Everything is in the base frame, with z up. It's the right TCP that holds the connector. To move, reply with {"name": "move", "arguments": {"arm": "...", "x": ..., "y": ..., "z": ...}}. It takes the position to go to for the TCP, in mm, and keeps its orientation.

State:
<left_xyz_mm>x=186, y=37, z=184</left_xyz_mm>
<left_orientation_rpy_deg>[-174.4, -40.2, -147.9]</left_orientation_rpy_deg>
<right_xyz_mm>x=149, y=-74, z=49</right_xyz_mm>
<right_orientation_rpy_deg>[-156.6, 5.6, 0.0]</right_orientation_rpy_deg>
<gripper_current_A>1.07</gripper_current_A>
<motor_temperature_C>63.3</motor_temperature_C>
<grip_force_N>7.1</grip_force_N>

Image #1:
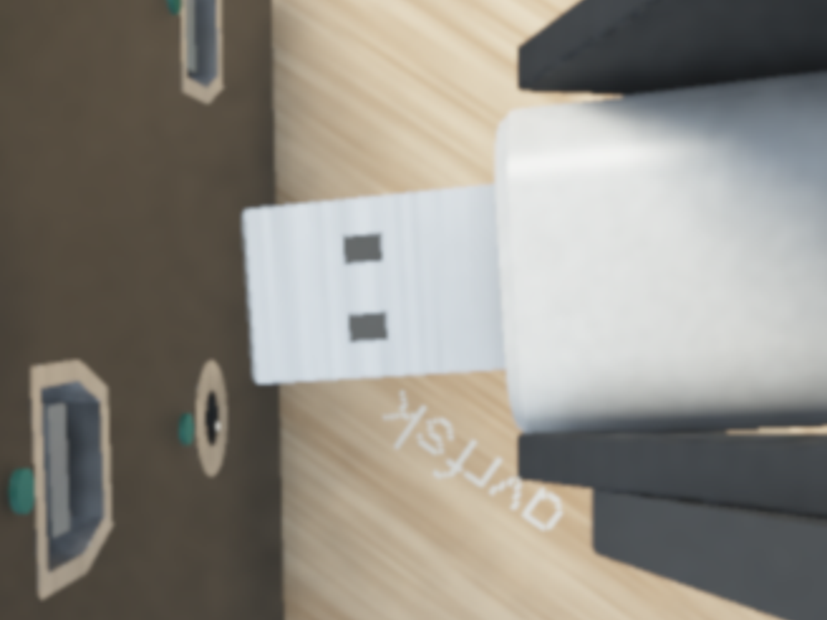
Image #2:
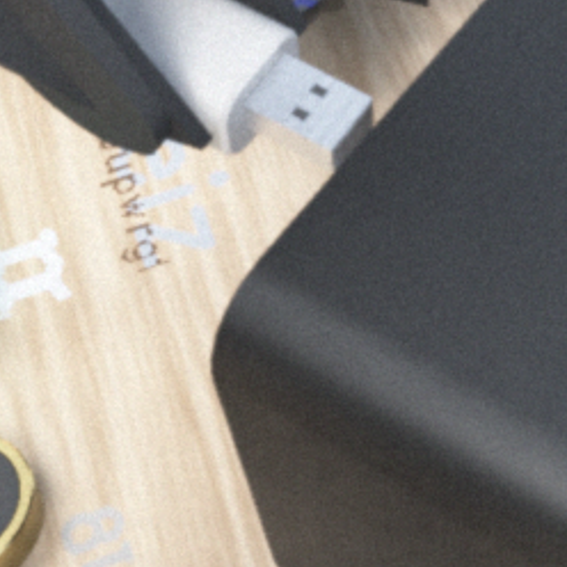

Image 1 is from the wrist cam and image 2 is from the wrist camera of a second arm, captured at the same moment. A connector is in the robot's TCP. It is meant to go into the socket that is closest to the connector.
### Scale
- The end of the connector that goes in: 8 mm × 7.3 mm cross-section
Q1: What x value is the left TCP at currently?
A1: 186

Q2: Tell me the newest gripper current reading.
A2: 1.07 A
